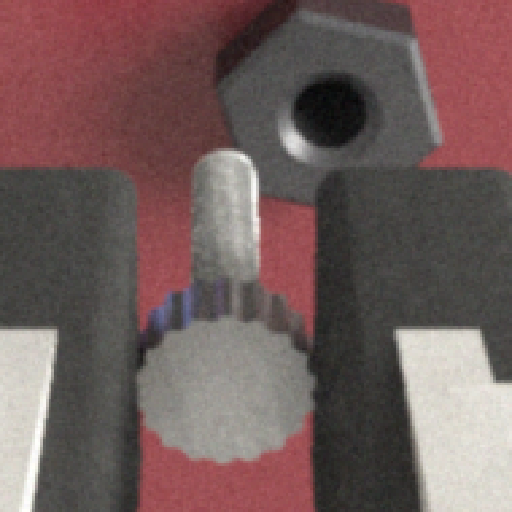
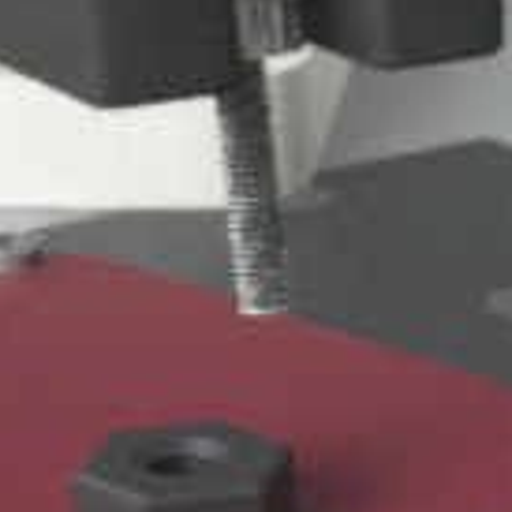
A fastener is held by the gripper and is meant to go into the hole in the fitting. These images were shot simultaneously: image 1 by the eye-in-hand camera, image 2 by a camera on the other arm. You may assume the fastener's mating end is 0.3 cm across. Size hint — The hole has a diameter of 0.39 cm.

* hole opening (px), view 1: x=329, y=119
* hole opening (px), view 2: x=182, y=456
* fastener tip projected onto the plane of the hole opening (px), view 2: x=274, y=437
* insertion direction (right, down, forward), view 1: [0.00, -0.39, 0.92]

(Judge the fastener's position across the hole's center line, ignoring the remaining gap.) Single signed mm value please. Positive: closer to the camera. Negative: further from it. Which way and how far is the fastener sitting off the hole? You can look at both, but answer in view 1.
0.7
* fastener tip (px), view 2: x=266, y=308
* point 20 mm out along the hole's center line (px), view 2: x=152, y=89
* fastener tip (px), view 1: x=224, y=176

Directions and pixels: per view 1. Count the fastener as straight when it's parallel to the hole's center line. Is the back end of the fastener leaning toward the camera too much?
No
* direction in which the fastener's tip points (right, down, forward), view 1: [0.00, -0.49, 0.87]
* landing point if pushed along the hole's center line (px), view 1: x=224, y=112
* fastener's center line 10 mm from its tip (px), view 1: x=224, y=298
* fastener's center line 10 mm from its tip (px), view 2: x=244, y=122
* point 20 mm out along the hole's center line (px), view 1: x=352, y=313
